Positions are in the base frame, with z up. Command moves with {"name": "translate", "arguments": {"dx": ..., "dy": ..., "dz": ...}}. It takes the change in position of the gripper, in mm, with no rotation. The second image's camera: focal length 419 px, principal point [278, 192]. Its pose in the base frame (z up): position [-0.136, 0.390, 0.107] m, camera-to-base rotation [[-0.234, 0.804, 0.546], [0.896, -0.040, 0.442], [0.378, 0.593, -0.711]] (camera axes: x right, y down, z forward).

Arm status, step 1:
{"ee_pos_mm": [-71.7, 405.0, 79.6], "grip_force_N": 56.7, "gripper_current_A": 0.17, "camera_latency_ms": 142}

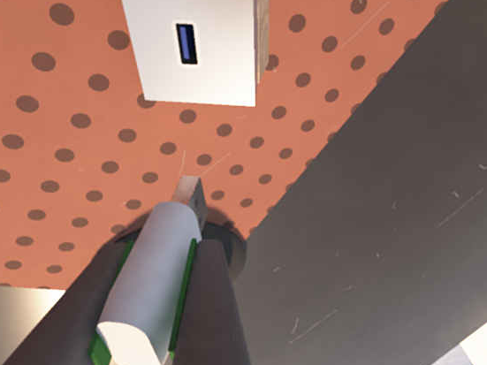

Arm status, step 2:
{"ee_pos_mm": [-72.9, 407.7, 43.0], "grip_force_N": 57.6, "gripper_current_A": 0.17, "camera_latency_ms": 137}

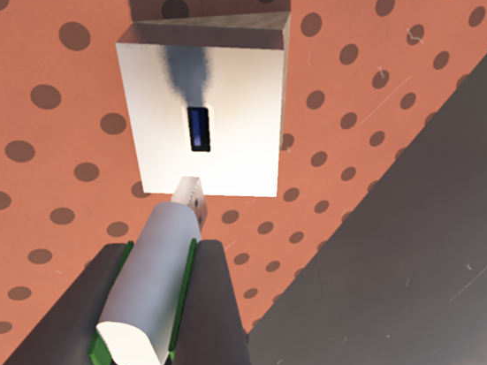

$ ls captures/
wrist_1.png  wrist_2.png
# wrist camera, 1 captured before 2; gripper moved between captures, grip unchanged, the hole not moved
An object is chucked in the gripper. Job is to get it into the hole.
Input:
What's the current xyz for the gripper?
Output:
[-72.9, 407.7, 43.0]

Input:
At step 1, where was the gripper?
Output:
[-71.7, 405.0, 79.6]

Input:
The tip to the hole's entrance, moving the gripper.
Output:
{"name": "translate", "arguments": {"dx": -12.2, "dy": 1.7, "dz": -9.6}}
